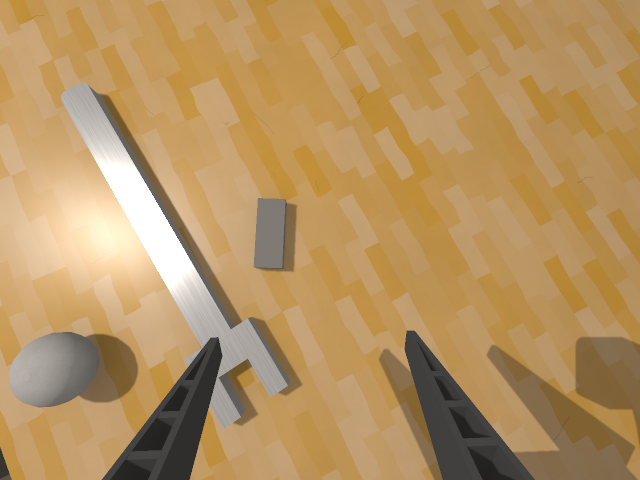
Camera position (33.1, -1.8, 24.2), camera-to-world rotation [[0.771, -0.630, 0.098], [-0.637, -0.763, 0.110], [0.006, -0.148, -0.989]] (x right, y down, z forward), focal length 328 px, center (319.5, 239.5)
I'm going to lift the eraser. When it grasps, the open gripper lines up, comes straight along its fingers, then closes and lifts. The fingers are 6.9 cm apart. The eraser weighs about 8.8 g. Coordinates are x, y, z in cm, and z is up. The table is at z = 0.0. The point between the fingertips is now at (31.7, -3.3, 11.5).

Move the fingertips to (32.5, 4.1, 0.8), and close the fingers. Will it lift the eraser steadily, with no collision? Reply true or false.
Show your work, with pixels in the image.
Open fingertips: (210, 232) and (306, 229)
Their height above the table: 0.8 cm
Way in: clear.
The fingers overlap it by 0.7 cm from their tips.
Width at the pads: 1.9 cm
Once gripped, the pads press on it head-on.
Weight: about 8.8 g
Center of mass: (270, 233)
The pads can hold that.
Answer: true

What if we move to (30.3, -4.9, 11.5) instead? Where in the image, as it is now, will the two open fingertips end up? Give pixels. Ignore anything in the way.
(217, 409) and (407, 401)

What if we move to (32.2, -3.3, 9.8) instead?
(241, 332) and (403, 326)

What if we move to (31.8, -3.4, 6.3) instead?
(251, 330) and (381, 325)

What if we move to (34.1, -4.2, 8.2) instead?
(293, 316) and (437, 311)
